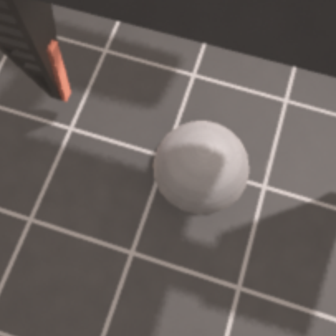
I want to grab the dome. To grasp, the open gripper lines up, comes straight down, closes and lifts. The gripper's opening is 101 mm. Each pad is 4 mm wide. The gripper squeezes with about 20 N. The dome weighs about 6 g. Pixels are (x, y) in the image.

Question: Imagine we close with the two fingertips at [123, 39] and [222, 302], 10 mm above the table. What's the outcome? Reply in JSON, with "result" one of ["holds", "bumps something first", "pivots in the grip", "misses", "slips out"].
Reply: {"result": "slips out"}
